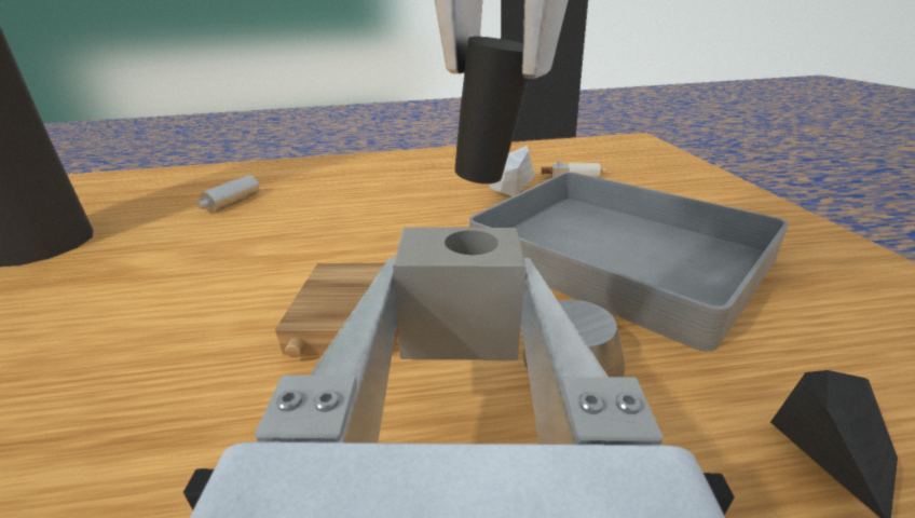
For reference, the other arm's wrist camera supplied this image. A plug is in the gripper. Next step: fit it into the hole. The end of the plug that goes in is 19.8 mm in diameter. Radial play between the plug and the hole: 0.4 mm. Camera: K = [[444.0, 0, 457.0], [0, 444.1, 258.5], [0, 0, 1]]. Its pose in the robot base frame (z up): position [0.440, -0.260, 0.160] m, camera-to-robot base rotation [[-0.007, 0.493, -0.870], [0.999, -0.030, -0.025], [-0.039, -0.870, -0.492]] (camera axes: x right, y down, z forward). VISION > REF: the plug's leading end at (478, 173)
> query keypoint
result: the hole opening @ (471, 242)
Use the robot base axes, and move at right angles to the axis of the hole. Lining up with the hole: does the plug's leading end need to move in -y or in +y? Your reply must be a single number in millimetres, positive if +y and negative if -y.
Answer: -2.1

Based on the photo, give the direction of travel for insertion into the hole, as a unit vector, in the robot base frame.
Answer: [0.00, -0.04, -1.00]

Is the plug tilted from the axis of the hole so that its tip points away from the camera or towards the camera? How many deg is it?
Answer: 5° away

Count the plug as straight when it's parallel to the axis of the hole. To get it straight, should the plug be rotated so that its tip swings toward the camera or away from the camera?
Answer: Toward the camera

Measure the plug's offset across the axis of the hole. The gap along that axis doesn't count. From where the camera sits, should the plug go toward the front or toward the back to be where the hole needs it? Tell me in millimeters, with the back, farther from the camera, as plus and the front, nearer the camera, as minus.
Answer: -4.4 mm

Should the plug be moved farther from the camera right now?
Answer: No

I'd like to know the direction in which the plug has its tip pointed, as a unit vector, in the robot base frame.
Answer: [-0.09, -0.18, -0.98]

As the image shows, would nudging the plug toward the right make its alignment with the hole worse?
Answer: Yes

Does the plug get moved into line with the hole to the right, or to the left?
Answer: left
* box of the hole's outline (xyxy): [444, 230, 498, 254]
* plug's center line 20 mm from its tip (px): (488, 118)
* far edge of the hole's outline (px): (471, 230)
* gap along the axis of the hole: 25.7 mm
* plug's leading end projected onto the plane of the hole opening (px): (476, 236)
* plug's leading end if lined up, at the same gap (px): (472, 177)
